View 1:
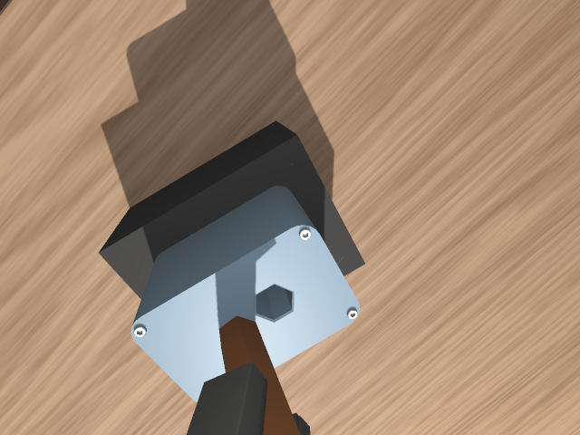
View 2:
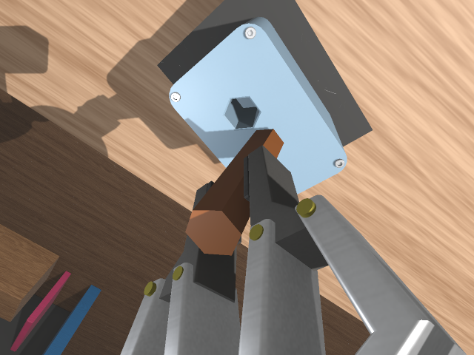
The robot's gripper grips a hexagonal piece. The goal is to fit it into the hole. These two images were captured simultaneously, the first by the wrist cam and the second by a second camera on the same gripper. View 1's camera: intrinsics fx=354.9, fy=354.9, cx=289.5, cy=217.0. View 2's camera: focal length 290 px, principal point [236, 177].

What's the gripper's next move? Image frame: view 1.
Tilt the hexagonal piece's tail end 6° left and 8° to the far side, pivoting on its tip. Roll it 3° clockwise, as seen from its tail end. Move the hexagonal piece 18 mm right and 10 mm to the near side. Then slide it straight in.
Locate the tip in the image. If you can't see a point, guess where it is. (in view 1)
[238, 334]
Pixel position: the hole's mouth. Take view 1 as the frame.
[274, 303]
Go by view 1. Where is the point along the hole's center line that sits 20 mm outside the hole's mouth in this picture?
[281, 331]
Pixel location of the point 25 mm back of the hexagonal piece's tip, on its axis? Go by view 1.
[247, 368]
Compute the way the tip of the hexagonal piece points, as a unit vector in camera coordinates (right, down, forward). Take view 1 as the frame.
[-0.28, -0.20, 0.94]
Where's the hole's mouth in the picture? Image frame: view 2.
[241, 113]
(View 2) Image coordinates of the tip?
[266, 144]
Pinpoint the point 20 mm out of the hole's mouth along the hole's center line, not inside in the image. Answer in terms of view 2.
[236, 127]
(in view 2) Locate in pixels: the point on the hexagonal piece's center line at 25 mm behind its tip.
[255, 161]
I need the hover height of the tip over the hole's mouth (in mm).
4
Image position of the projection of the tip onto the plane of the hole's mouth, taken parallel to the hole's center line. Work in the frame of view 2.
[267, 140]
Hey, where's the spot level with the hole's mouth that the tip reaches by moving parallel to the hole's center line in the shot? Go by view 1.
[238, 328]
